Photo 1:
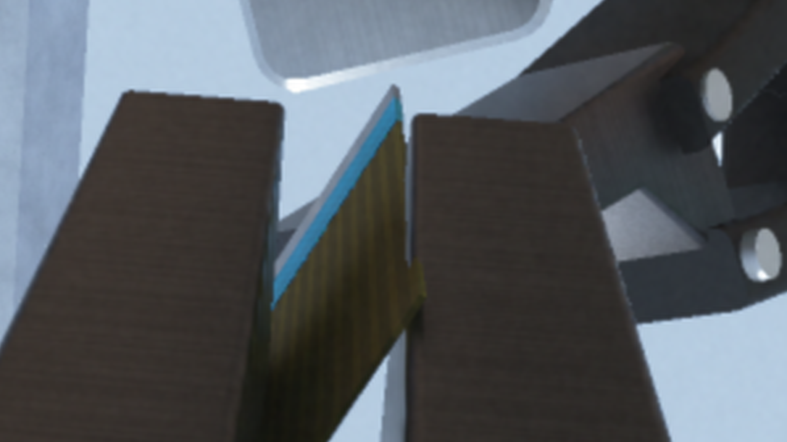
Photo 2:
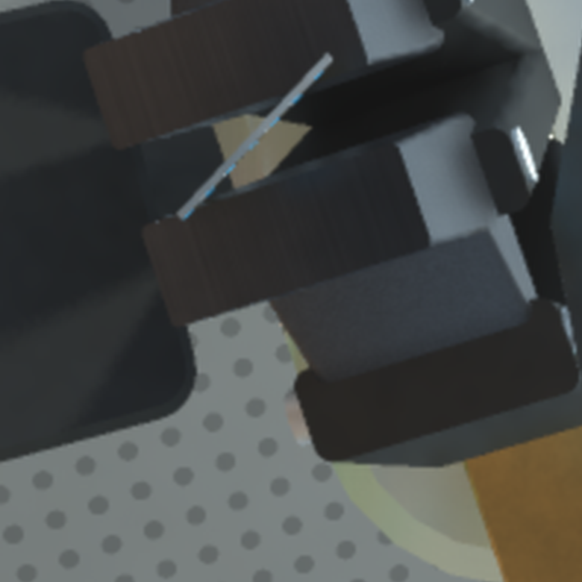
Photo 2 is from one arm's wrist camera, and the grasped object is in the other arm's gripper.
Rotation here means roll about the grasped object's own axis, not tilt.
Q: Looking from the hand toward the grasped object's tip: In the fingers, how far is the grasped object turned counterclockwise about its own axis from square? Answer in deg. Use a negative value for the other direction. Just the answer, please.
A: -28

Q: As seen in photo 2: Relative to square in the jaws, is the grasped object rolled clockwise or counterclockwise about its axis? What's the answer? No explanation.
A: counterclockwise

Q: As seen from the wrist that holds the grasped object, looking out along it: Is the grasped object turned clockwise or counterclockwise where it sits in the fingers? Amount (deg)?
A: clockwise, 28°

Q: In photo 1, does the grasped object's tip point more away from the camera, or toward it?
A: away

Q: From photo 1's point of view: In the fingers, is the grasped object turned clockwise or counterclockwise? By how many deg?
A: clockwise, 28°
